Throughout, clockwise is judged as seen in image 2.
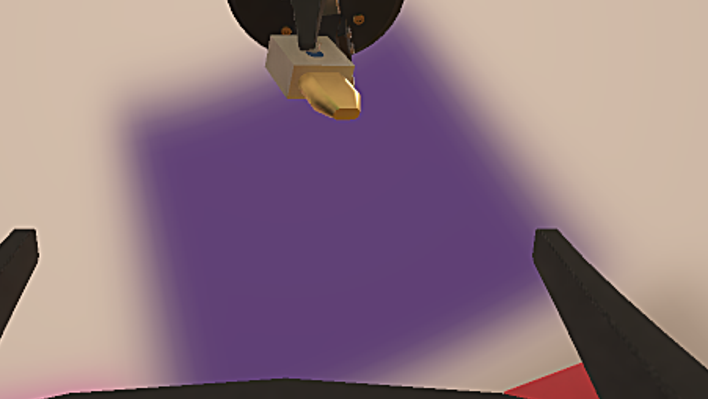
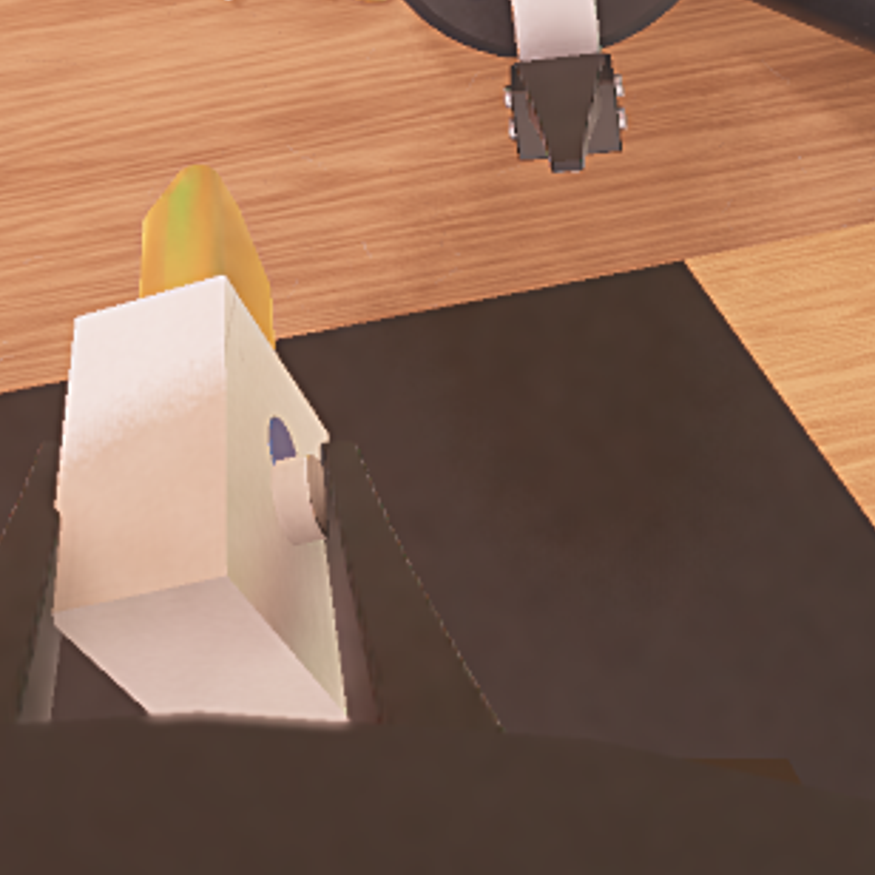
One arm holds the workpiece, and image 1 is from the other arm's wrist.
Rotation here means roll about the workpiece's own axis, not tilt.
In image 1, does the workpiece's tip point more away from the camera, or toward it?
toward
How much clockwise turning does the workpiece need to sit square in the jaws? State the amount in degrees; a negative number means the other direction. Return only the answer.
24
